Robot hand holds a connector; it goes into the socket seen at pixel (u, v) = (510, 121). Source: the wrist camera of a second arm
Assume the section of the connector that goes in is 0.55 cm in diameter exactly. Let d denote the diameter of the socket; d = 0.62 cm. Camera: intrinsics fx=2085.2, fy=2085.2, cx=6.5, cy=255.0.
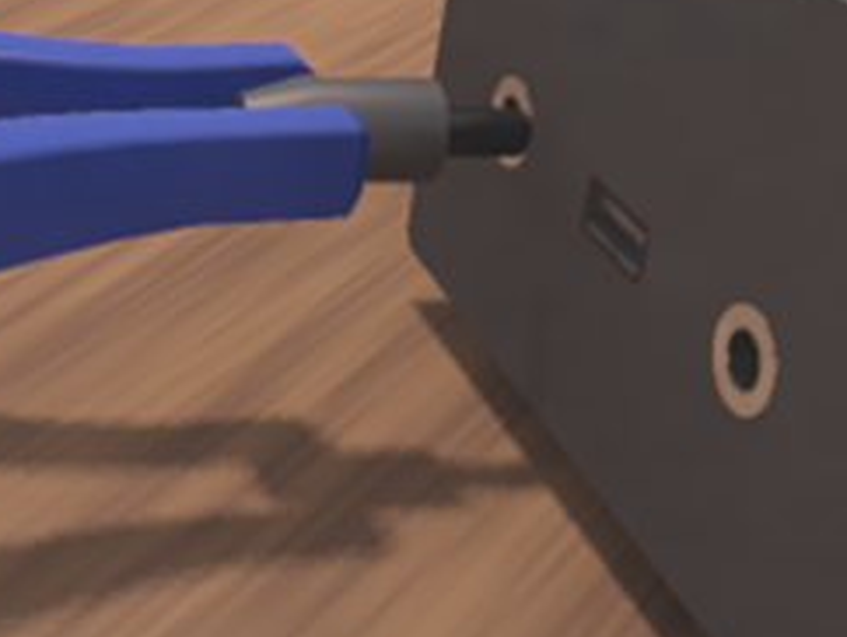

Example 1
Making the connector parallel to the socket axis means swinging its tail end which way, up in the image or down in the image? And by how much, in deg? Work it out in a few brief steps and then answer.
Tip at x=524, y=132
10 mm back along its center line: x=437, y=131
If it were straight, that would be at x=438, y=133
The difference has a component of 2.4 px up in the image
At about 9.23 px/mm, that's 2.4 / 9.23 = 0.3 mm
Its tail end leans asin(0.3 / 10) = 2° that way, so its tip points down in the image
Answer: 2 deg down
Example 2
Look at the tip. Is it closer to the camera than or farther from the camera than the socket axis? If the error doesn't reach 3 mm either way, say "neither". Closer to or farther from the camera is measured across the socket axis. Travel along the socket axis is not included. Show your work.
Tip at x=524, y=132, socket at x=510, y=121
Gap along the axis ≈ 2.7 mm
Pushed straight in, it lands at x=548, y=131
Its miss has a component of 37.2 px closer to the camera
Scale that way ≈ 3.94 px/mm
Offset = 37.2 / 3.94 = 9.4 mm
Answer: closer
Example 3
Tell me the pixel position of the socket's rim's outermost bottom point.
x=510, y=148
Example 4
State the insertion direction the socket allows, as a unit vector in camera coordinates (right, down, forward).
[0.98, -0.03, 0.19]
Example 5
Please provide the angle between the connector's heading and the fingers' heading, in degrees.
5
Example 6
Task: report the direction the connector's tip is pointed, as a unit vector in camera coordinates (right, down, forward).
[0.99, 0.00, 0.16]
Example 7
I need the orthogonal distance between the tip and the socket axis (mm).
9.5
